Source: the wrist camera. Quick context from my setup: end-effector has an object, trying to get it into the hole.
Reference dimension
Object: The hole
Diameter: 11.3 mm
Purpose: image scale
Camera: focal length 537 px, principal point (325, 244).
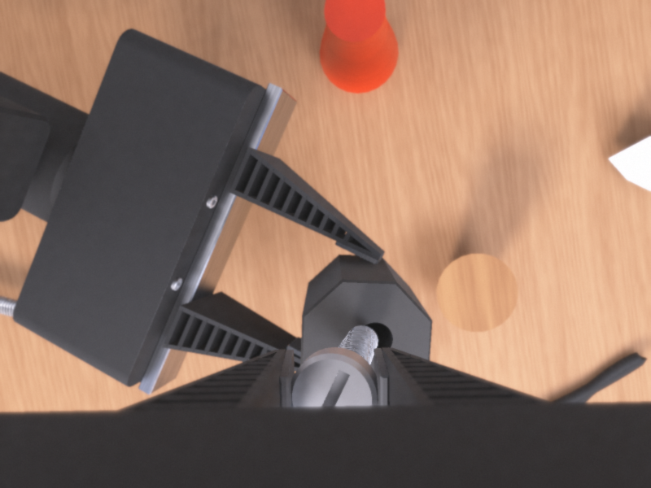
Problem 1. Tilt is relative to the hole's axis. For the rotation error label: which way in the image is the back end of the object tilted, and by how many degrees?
Left, 8°

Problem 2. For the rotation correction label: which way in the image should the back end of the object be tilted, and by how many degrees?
Right, 8°

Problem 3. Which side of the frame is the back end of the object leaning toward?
Left

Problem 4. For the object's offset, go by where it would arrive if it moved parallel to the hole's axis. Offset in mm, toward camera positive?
1.7 mm

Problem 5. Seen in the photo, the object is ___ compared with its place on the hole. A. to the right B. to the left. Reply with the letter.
B

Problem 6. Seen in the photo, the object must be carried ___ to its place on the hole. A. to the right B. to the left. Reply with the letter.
A

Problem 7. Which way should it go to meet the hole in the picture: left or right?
Right

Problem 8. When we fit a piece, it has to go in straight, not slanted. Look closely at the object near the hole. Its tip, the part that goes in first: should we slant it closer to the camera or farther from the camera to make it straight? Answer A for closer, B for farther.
A
